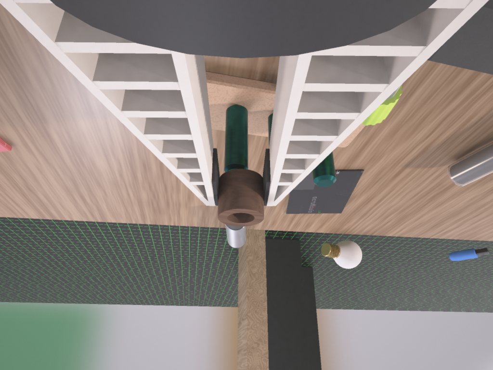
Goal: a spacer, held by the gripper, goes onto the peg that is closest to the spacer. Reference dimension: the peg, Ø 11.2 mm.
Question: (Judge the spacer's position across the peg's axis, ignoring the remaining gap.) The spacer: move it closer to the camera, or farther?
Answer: Farther
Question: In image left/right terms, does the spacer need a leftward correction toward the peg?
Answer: Yes
